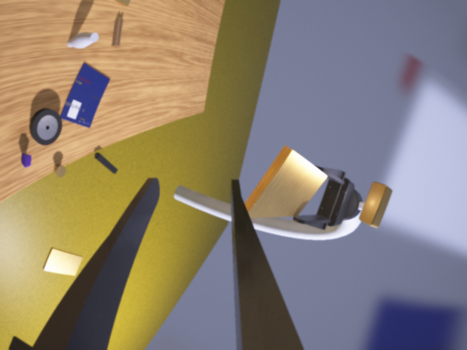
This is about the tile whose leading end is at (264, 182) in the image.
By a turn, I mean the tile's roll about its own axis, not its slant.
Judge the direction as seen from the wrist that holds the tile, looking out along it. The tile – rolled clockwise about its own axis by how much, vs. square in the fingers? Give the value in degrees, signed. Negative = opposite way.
-18
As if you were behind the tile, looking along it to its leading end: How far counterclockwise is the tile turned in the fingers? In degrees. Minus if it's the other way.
18
